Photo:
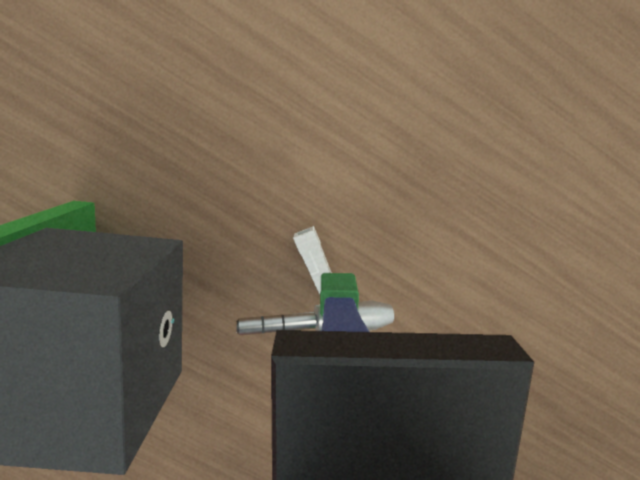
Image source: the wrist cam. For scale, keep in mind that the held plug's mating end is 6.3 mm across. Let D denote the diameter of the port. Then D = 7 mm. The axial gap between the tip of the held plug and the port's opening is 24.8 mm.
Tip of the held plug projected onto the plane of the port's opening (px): (168, 321)

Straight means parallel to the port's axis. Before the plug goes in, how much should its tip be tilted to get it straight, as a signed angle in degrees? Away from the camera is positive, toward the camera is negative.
+8.7°
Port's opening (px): (166, 328)
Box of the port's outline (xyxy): [162, 319, 169, 338]
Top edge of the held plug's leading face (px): (236, 321)

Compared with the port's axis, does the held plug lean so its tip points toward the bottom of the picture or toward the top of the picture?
Down

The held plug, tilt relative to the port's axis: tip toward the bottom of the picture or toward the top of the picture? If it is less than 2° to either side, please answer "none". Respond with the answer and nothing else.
Down
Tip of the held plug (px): (236, 327)
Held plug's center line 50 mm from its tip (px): (366, 315)
